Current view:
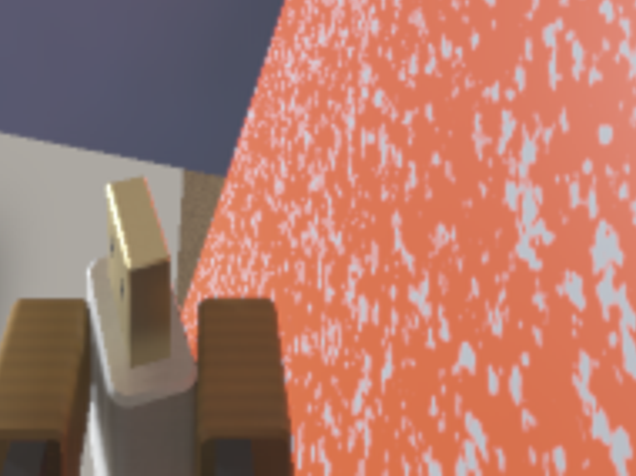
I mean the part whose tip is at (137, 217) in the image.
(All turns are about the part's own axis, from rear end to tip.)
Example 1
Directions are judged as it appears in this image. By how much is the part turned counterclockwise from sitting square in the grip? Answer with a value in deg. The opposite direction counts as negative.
17

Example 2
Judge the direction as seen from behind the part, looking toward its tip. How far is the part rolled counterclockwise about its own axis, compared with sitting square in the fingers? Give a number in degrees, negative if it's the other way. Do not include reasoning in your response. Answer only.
-17

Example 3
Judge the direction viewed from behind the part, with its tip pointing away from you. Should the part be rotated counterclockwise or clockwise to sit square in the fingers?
Counterclockwise

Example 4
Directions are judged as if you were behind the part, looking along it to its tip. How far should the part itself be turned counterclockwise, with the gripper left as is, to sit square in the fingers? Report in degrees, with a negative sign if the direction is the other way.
17
